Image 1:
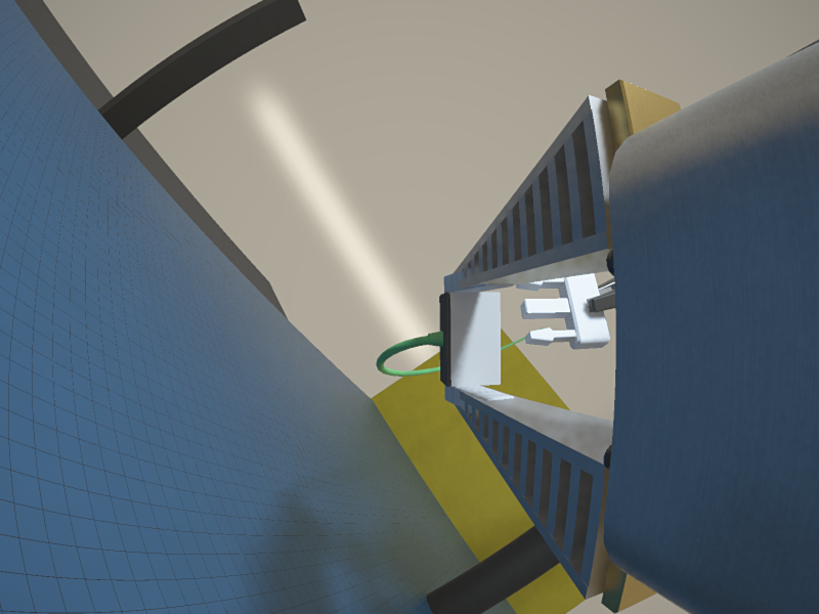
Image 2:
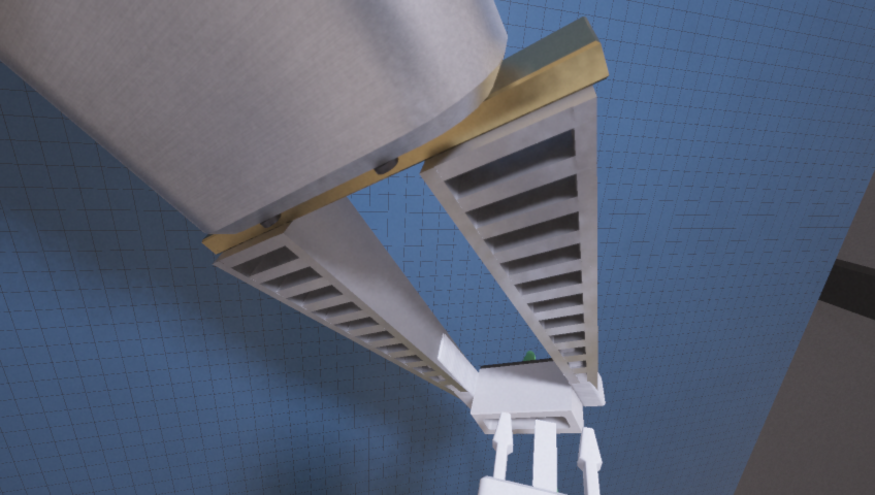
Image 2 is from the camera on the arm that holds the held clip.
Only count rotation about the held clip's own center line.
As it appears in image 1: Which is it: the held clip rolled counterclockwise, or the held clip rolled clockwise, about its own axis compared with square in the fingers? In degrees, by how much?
26.6° counterclockwise
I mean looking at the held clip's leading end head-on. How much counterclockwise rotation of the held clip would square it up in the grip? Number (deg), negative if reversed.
-26.6
